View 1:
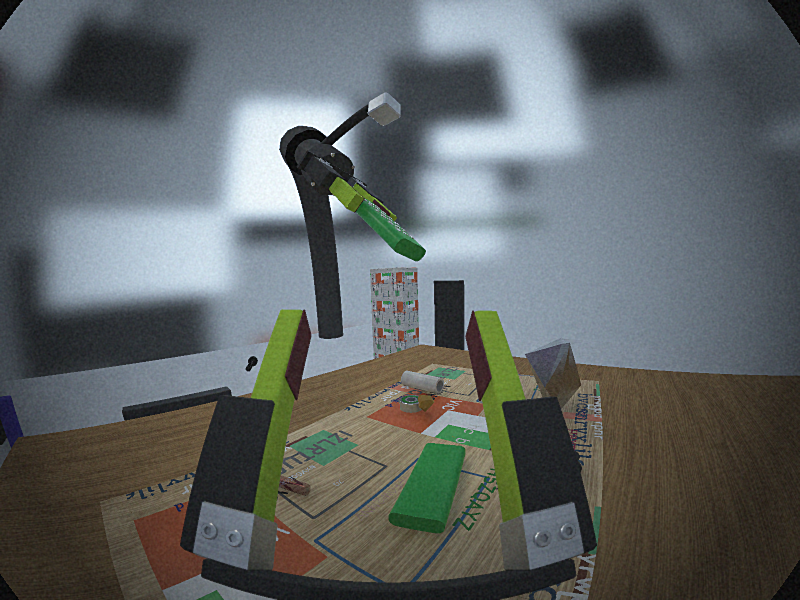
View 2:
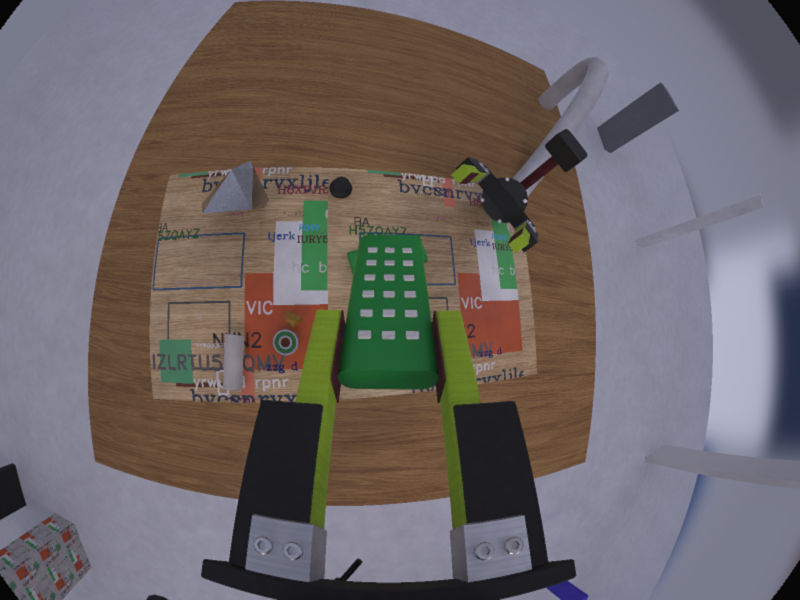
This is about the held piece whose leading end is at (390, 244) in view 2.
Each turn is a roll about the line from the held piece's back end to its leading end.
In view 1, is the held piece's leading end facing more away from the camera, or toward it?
Toward
